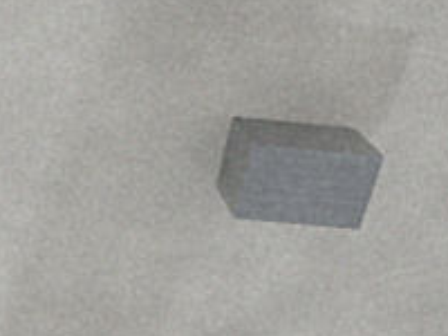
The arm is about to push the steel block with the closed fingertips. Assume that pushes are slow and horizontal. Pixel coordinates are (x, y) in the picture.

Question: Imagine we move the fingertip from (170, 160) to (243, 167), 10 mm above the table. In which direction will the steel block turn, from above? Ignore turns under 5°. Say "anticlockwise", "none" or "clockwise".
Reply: none
